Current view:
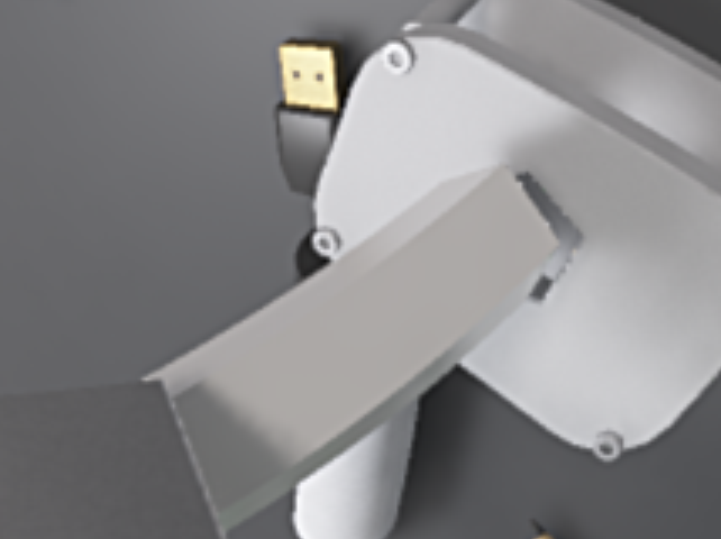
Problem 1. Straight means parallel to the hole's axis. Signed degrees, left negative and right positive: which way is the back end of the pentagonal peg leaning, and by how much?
-13°
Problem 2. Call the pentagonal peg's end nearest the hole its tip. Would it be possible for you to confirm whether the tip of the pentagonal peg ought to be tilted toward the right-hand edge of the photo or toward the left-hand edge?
It ought to be tilted toward the left-hand edge.
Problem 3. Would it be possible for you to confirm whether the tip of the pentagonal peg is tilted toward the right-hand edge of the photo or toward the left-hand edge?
It is tilted toward the right-hand edge.
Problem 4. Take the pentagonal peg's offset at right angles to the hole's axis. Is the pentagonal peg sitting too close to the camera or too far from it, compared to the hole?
Too close
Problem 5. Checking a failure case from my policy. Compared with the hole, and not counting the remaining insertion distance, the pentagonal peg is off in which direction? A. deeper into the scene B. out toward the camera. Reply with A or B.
B
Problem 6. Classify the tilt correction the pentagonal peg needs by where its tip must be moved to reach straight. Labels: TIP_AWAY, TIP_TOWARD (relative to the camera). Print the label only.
TIP_AWAY
